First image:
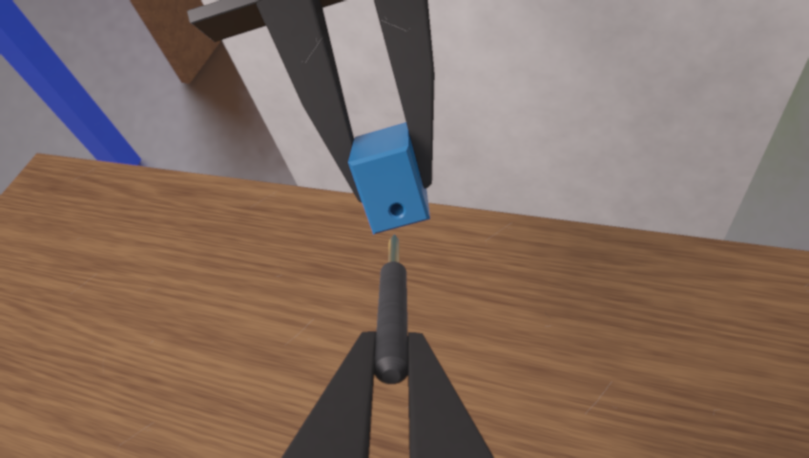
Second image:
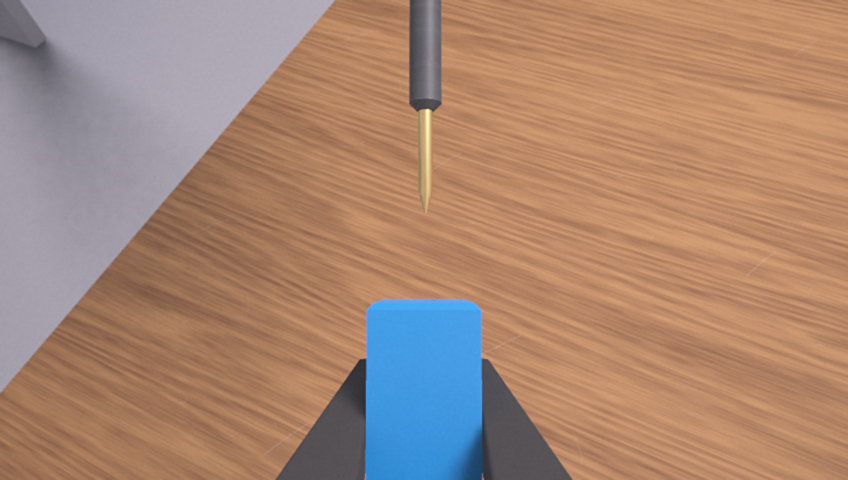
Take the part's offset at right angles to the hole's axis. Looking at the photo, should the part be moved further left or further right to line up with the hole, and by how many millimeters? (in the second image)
Further left, 0.8 mm
